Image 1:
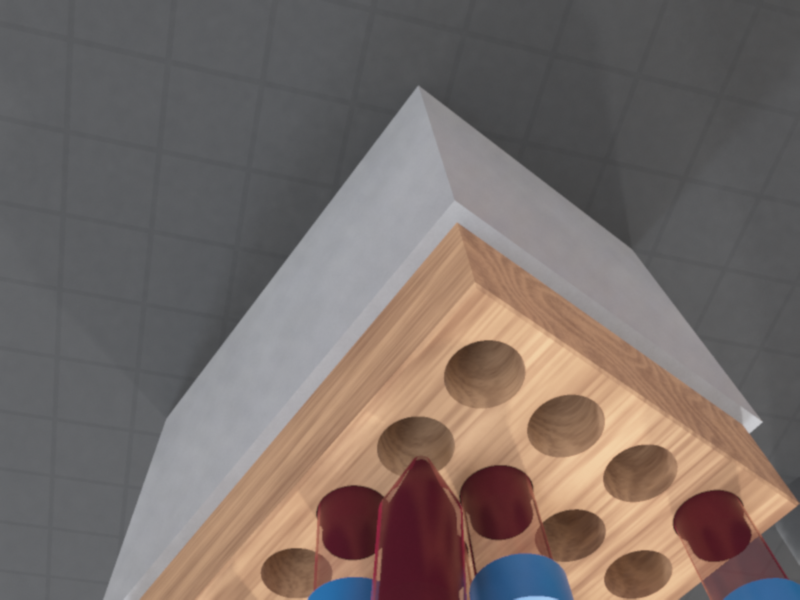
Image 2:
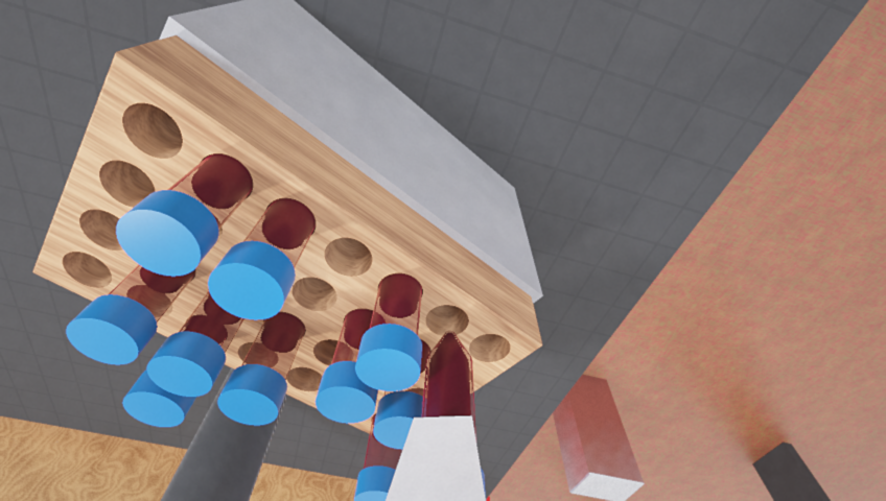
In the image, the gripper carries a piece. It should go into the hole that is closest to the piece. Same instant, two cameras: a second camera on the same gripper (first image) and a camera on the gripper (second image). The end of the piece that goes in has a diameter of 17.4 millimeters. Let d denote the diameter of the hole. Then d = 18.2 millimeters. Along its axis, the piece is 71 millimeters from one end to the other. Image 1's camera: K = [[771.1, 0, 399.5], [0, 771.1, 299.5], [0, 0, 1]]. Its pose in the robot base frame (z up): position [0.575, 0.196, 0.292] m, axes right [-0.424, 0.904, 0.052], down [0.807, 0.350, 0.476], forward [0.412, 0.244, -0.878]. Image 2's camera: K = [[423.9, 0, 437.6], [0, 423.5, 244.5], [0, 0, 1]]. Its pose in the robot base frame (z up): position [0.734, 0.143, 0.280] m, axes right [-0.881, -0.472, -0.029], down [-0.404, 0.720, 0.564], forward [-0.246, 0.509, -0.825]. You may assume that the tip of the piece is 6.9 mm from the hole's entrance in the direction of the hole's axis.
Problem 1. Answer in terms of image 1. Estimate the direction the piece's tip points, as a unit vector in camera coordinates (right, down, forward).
[0.04, -0.49, 0.87]
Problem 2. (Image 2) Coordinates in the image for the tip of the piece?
[449, 334]
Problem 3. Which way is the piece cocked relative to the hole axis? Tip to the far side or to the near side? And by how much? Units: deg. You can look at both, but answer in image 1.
0°
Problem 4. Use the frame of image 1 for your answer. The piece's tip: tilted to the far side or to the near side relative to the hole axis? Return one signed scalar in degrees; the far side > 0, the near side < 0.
0
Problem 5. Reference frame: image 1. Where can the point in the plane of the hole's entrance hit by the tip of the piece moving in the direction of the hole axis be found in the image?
[419, 443]
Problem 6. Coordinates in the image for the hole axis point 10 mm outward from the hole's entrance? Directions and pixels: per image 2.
[446, 338]
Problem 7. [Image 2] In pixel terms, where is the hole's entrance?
[447, 321]
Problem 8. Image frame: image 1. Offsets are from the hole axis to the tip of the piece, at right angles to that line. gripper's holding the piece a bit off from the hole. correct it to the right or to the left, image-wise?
to the left
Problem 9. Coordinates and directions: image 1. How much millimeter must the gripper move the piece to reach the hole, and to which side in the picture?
1 mm to the left
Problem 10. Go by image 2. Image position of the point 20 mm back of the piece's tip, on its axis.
[449, 371]
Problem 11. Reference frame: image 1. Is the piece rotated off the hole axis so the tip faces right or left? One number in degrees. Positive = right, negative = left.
5
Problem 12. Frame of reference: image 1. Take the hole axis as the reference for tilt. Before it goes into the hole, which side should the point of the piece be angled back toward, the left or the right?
It should be angled back toward the left.
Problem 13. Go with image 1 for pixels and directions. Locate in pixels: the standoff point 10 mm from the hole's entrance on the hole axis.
[419, 477]
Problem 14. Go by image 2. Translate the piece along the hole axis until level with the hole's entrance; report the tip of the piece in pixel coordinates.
[450, 322]
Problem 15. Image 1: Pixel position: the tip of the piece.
[421, 463]
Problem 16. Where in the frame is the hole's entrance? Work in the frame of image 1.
[416, 447]
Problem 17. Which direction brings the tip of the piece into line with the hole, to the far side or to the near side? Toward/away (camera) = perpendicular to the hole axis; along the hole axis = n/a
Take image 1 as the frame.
Far side
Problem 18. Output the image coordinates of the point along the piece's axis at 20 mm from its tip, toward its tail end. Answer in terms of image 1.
[420, 530]
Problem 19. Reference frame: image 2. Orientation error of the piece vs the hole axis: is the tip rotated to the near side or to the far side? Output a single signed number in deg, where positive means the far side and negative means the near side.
5
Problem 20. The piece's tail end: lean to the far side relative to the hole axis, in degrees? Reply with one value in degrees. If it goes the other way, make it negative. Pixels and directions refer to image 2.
-5
